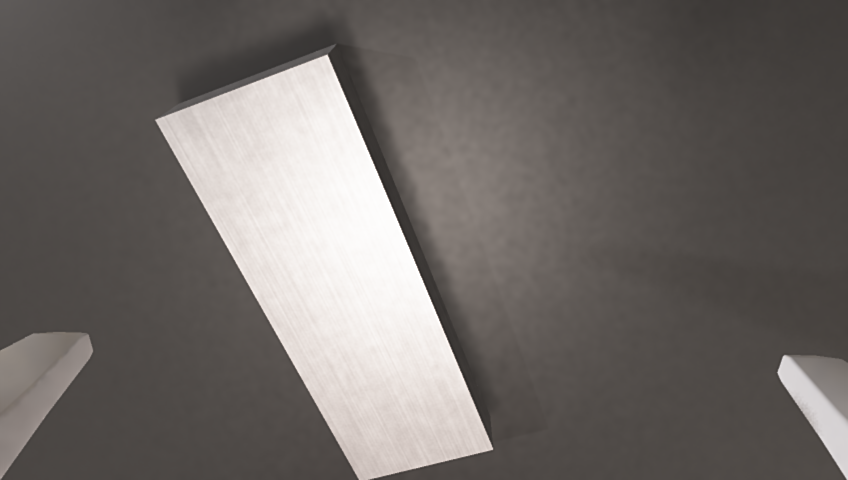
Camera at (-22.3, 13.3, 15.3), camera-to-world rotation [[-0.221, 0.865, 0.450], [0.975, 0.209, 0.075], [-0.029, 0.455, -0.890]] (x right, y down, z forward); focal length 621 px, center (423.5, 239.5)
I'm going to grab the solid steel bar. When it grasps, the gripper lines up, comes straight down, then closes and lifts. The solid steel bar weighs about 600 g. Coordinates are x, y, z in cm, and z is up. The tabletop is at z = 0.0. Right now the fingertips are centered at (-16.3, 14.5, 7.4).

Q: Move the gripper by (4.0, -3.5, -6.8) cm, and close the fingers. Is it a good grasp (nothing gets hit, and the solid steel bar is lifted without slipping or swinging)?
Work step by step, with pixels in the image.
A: Open fingertips: (88, 284) and (475, 295)
Their height above the table: 0.6 cm
Way in: clear.
The fingers overlap it by 0.9 cm from their tips.
Width at the pads: 4.6 cm
Once gripped, the pads press on it about 15° from head-on.
Weight: about 600 g
Center of mass: (350, 292), 0.3 cm horizontally from the middle of where it's gripped
The pads can hold that.
Answer: Yes.

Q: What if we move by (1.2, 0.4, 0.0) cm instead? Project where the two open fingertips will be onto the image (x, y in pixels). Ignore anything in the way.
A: (118, 405) and (768, 427)

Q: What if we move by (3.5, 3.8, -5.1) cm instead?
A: (337, 358) and (757, 371)

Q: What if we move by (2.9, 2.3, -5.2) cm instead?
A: (284, 327) and (710, 340)
